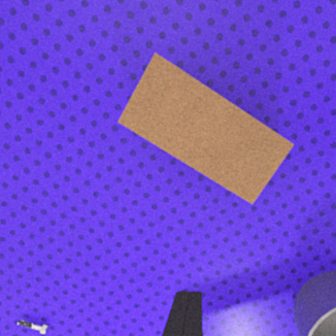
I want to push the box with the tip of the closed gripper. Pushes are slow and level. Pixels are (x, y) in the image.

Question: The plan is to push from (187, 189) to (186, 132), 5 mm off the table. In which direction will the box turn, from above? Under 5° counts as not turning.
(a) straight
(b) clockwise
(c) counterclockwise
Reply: b
